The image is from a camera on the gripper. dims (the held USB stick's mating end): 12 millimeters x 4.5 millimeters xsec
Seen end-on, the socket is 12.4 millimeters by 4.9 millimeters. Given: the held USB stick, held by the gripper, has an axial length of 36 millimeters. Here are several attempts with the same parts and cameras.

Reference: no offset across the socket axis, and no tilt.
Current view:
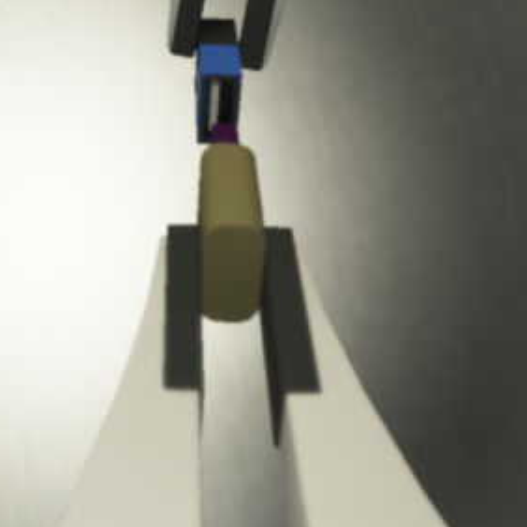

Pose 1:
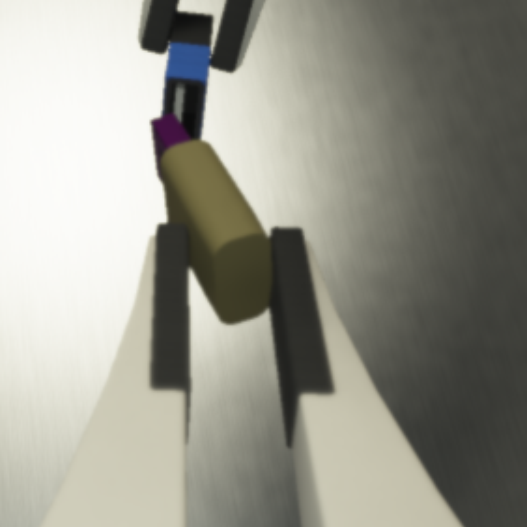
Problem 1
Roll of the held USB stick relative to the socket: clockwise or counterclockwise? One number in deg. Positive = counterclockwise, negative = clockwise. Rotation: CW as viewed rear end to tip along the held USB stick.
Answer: 10
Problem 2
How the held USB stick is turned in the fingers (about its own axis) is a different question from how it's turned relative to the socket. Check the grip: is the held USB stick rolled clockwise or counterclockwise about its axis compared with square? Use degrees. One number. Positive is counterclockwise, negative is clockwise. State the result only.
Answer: 7
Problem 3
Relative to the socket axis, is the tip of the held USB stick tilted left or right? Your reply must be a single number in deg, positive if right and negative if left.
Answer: -23
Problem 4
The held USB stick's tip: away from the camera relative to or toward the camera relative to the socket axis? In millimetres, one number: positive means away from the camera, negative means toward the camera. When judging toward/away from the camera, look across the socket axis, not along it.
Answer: -0.9
